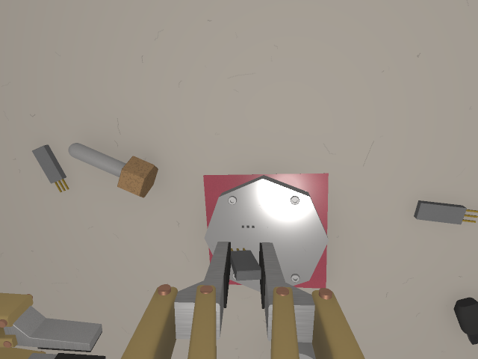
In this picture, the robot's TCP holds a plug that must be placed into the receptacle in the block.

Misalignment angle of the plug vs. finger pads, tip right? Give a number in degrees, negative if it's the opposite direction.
-10
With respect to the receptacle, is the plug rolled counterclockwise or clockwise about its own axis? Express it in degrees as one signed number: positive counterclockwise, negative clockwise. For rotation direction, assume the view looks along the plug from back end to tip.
-3
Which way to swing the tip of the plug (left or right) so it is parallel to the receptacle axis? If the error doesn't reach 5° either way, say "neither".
right
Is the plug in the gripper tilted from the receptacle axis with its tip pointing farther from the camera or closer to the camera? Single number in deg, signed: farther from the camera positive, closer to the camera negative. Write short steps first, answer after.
Tip at (237, 249)
30 mm back along its center line: (247, 270)
If it were straight, that would be at (227, 278)
The difference has a component of 12.1 px closer to the camera
At about 1.9 px/mm, that's 12.1 / 1.9 = 6.4 mm
Its back end leans asin(6.4 / 30) = 12° that way, so its tip points farther from the camera
So: 12
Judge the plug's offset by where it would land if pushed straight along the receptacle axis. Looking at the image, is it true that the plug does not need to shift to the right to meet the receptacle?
No
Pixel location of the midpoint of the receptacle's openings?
(247, 226)
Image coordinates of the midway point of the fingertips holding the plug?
(244, 255)
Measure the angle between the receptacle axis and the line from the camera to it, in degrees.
23
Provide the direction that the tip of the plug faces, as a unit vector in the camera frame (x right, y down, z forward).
[-0.15, -0.09, 0.98]
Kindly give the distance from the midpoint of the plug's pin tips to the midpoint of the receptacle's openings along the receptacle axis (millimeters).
32.5
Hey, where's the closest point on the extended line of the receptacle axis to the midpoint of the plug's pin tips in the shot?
(241, 248)
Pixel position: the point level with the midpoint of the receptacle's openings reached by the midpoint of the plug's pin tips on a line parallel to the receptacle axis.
(244, 227)
